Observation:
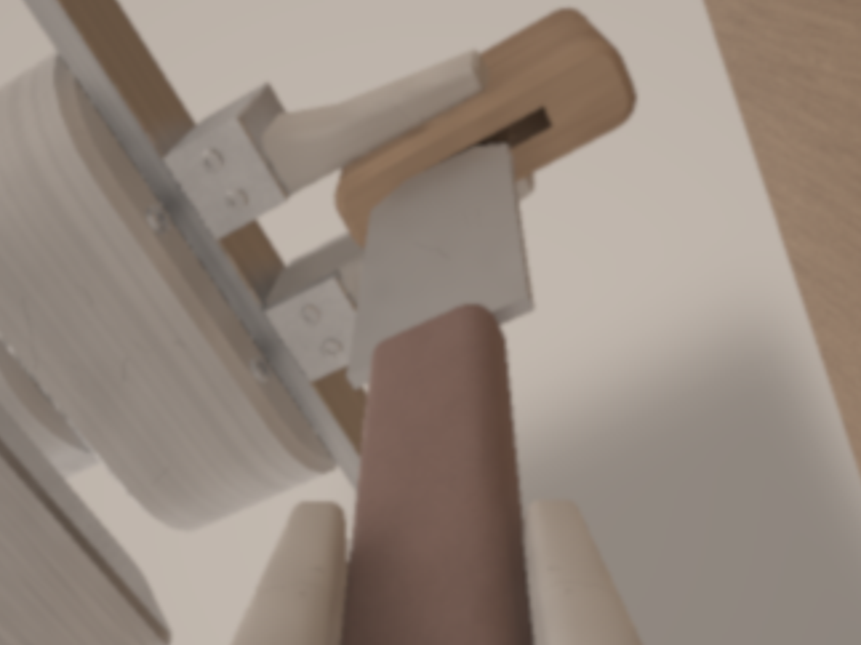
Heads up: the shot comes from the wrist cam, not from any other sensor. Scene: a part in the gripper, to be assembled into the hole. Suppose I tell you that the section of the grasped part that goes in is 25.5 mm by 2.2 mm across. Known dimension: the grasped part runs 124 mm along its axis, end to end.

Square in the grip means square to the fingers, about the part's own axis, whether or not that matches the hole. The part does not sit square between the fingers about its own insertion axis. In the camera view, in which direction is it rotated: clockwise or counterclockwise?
Counterclockwise

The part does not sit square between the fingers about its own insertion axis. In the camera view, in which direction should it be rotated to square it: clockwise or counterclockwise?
Clockwise

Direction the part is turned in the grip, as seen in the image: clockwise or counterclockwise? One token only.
counterclockwise

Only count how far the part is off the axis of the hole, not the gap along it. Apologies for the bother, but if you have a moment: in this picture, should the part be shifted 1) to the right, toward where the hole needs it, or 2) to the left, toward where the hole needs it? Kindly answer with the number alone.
1

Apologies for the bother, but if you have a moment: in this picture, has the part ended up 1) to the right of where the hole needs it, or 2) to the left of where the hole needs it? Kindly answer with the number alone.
2

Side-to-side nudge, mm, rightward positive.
6.6 mm

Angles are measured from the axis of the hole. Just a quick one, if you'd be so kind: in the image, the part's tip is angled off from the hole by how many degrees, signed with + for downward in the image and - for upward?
-6°

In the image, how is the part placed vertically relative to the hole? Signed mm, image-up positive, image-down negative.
-1.5 mm

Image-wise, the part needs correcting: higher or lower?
Higher

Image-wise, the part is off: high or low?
Low
